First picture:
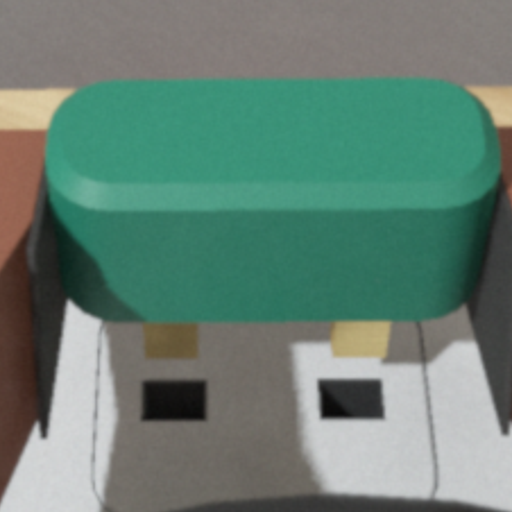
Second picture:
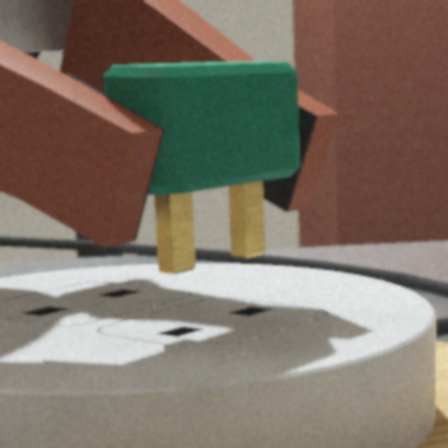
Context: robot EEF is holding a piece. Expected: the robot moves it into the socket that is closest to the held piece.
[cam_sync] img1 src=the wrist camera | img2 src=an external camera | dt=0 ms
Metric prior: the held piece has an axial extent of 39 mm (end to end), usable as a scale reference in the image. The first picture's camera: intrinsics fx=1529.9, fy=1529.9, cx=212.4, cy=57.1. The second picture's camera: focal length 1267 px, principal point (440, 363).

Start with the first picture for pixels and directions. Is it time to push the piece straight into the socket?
Yes. It's lined up and straight, so slide it straight in.
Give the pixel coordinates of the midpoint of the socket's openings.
(262, 399)
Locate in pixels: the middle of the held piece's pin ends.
(264, 346)
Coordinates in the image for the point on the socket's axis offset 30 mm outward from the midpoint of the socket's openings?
(267, 256)
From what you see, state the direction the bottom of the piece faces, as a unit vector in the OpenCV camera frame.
[0.00, 0.69, 0.73]
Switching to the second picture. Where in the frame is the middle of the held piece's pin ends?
(214, 263)
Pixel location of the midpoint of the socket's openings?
(216, 320)
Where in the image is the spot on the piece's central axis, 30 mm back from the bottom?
(207, 113)
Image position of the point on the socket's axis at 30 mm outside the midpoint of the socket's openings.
(209, 174)
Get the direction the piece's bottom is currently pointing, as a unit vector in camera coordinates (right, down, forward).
[0.00, 0.97, 0.25]
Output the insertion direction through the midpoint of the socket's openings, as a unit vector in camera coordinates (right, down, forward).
[0.00, 0.97, 0.25]
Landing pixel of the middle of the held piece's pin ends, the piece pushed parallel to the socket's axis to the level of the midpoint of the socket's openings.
(216, 321)
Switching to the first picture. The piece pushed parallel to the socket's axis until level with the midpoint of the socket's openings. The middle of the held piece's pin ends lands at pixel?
(262, 399)
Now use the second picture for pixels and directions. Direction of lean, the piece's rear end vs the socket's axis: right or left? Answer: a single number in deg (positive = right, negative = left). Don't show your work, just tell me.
0
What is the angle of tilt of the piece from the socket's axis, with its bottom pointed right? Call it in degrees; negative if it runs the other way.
0
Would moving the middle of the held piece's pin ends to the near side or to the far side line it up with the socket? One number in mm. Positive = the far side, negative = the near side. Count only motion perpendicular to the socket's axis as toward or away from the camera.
0
